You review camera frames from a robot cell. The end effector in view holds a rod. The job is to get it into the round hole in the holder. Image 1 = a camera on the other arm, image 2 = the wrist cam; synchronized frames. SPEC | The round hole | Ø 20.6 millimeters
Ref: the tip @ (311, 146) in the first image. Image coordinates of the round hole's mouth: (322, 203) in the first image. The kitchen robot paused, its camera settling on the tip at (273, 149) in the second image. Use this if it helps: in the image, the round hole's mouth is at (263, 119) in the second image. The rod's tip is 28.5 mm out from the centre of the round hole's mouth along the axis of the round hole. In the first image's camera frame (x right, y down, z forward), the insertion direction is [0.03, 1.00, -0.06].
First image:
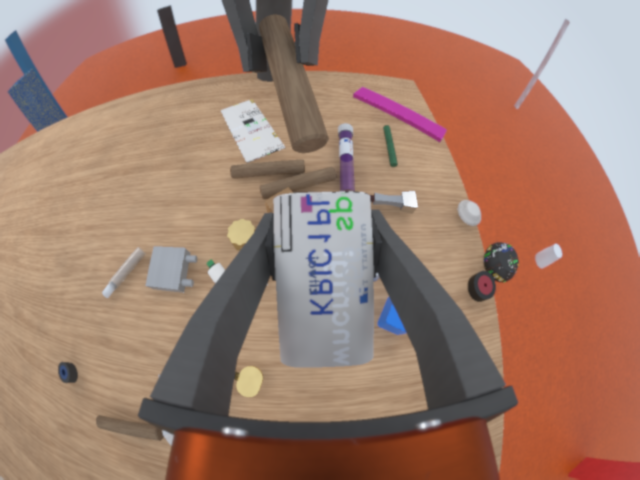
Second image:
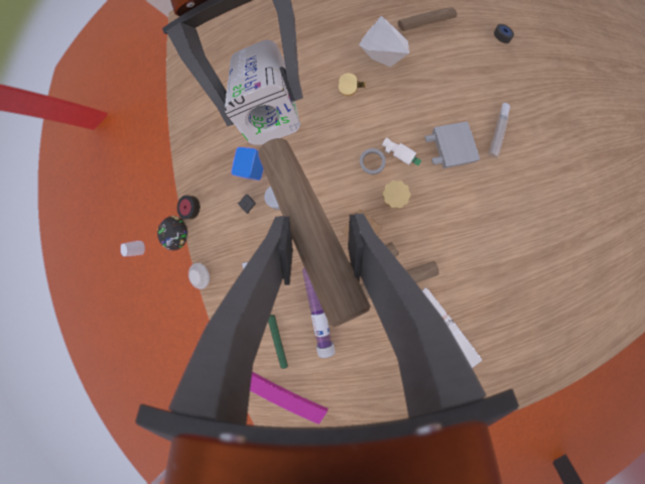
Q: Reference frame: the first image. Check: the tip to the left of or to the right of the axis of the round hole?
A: left
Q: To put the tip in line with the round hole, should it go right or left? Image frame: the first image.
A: right
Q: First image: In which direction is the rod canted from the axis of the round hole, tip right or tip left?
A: right
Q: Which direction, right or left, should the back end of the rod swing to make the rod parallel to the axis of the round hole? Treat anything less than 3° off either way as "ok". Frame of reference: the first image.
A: right
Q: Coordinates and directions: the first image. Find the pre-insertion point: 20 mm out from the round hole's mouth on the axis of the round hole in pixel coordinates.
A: (321, 162)
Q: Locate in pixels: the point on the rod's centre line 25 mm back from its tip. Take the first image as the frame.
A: (298, 104)
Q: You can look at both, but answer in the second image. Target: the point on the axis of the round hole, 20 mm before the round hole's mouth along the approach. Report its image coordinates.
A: (265, 141)
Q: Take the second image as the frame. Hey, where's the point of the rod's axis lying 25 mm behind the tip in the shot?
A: (288, 181)
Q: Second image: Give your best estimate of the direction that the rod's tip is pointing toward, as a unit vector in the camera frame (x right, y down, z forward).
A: [-0.39, -0.84, 0.37]
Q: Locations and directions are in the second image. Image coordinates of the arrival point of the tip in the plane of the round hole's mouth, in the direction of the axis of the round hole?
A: (270, 116)
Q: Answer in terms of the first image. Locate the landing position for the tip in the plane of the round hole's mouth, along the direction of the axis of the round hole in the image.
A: (313, 203)
